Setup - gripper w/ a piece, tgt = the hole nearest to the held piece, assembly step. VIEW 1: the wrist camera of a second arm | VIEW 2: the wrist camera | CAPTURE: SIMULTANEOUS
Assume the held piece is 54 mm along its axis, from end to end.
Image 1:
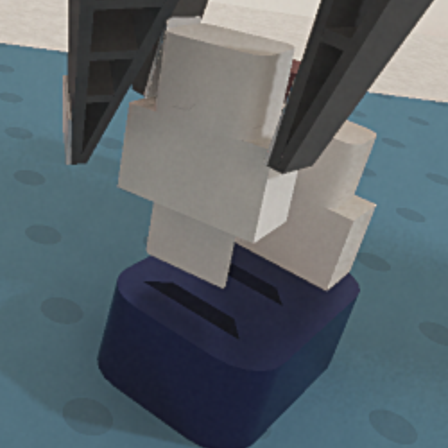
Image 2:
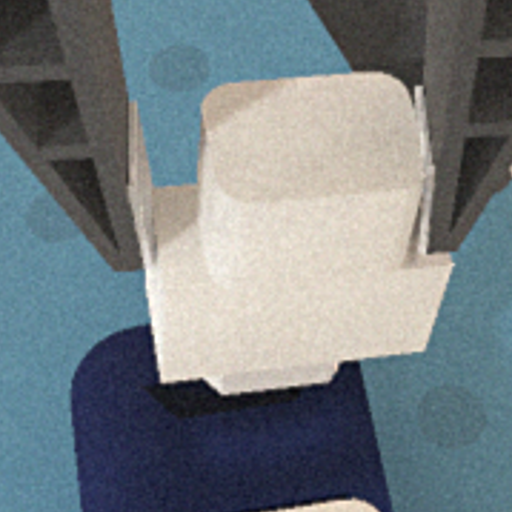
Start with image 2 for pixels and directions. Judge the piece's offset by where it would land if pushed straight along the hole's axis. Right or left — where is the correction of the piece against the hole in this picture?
Left
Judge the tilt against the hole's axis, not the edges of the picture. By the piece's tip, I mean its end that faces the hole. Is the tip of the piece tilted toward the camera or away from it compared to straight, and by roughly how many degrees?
Toward the camera, 2.0°
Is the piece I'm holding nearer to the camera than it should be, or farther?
It's nearer than it should be.
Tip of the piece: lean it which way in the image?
Right
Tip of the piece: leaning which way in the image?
Left
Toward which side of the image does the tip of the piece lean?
Left
